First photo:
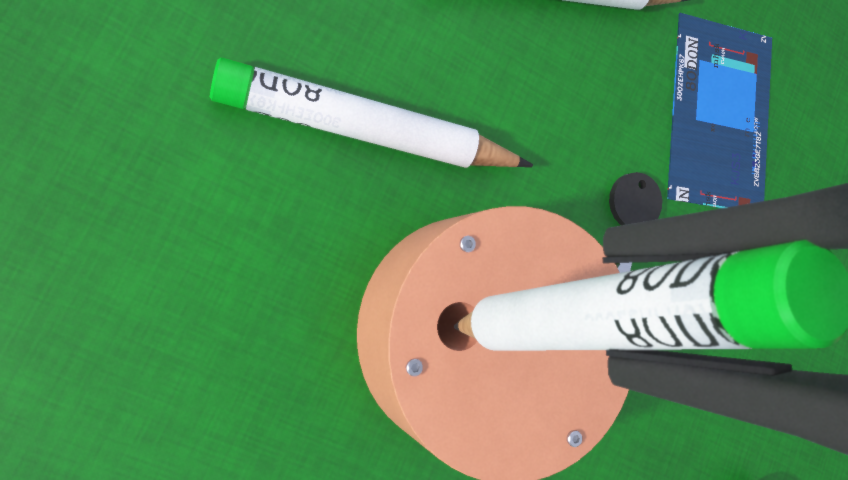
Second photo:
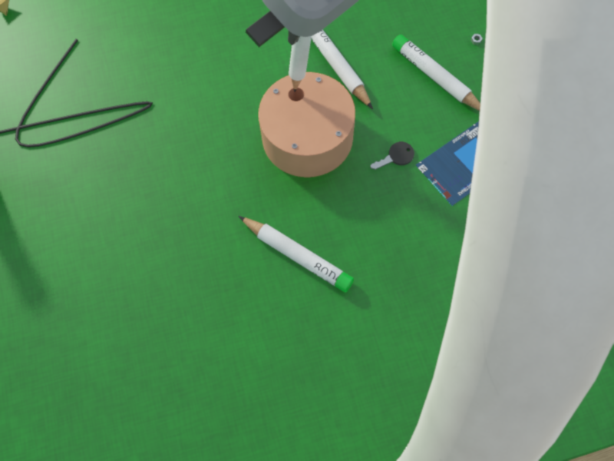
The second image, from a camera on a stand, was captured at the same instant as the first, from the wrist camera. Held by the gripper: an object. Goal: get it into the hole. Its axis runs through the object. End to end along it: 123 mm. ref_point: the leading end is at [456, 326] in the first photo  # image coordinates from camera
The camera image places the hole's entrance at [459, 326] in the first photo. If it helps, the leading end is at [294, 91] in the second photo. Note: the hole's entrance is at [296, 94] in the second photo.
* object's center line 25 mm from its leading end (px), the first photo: [492, 323]
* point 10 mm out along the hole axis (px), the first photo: [472, 329]
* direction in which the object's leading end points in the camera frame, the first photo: [-0.36, 0.16, 0.92]
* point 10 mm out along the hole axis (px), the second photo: [295, 88]
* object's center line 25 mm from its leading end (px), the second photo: [296, 75]
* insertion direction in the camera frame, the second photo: [0.03, 0.38, 0.93]
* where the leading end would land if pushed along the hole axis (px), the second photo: [294, 92]
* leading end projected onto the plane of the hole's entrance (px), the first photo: [453, 326]
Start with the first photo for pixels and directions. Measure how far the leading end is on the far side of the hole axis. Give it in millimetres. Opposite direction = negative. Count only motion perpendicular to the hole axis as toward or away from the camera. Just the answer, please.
-2
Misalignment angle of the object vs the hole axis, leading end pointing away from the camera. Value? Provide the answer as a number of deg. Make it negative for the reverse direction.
-1
